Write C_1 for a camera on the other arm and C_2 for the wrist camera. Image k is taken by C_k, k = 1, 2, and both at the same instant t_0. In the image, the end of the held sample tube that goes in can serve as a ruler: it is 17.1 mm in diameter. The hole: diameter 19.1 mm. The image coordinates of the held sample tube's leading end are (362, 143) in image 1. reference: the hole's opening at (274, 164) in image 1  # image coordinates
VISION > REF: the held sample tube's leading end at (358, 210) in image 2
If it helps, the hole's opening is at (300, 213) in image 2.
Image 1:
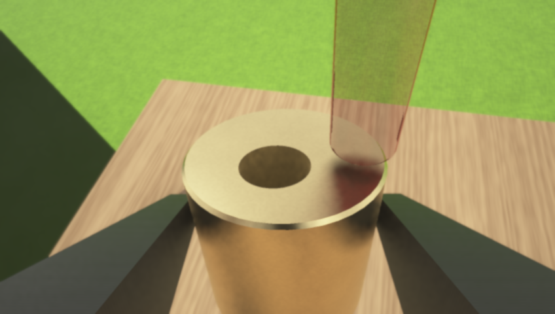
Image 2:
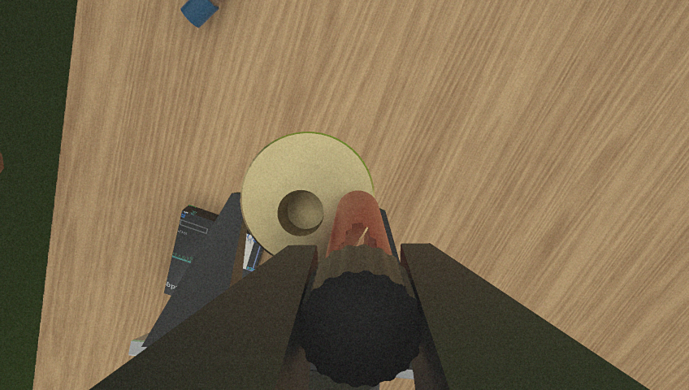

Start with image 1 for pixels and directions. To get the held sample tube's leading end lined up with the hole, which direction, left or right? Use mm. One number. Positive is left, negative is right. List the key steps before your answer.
Tip at (362, 143), hole at (274, 164)
Gap along the axis ≈ 3.7 mm
Pushed straight in, it lands at (360, 155)
Its miss has a component of 85.3 px right
Scale that way ≈ 3.81 px/mm
Offset = 85.3 / 3.81 = 22.4 mm
Final answer: 22.4
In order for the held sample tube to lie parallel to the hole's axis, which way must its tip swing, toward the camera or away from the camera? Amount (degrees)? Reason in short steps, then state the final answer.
If it were straight, the held sample tube would be seen about 59° from end-on
It's seen about 46° from end-on
Its back end leans 59 - 46 = 13° toward the camera, so its tip points away from the camera
Final answer: toward, 13°
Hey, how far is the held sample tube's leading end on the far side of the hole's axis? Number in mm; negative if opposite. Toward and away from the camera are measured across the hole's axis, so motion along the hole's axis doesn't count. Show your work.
Tip at (362, 143), hole at (274, 164)
Gap along the axis ≈ 3.7 mm
Pushed straight in, it lands at (360, 155)
Its miss has a component of 13.8 px away from the camera
Scale that way ≈ 2.17 px/mm
Offset = 13.8 / 2.17 = 6.4 mm
Final answer: 6.4
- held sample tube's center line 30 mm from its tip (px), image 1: (379, 30)
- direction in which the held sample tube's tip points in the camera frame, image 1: [0.09, 0.69, 0.72]
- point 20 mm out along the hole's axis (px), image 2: (297, 214)
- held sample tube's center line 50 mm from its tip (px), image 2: (358, 251)
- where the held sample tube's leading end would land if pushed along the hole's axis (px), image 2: (357, 210)
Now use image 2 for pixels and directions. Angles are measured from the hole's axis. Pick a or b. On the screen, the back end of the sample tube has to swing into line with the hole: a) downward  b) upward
b
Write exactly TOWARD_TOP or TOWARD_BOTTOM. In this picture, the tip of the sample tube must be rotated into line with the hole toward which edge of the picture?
TOWARD_BOTTOM
